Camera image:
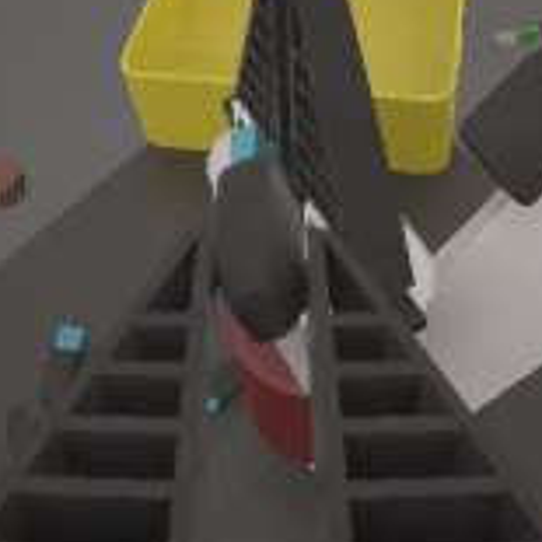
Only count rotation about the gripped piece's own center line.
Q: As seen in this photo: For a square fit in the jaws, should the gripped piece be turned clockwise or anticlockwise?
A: Clockwise

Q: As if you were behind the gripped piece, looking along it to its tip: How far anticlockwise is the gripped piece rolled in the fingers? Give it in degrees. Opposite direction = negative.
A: +27.2

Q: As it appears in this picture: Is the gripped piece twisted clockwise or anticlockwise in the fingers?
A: Anticlockwise

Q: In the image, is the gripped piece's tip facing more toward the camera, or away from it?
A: Away
